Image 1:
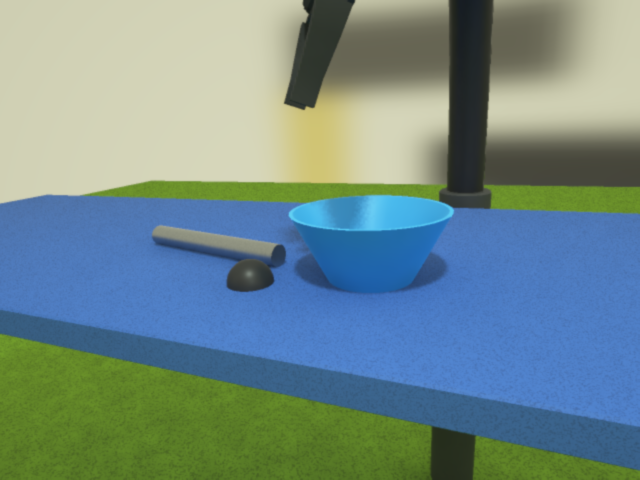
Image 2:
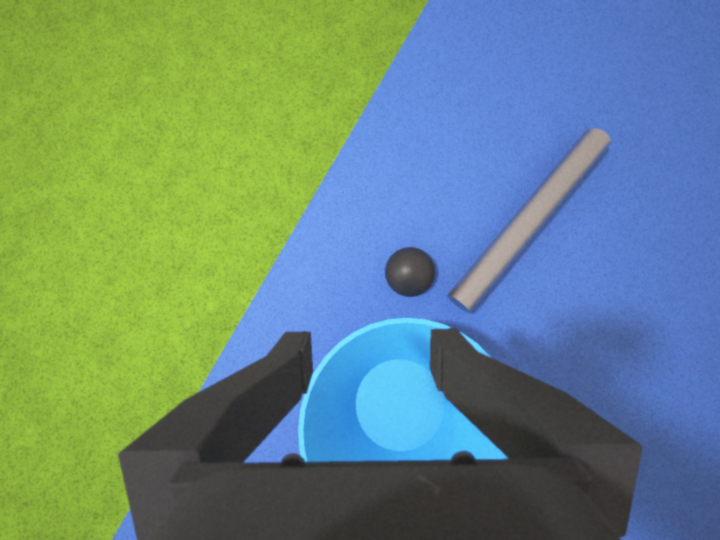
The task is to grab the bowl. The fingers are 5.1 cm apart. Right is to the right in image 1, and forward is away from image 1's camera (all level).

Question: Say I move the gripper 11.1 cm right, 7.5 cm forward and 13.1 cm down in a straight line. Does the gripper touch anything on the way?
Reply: Yes.
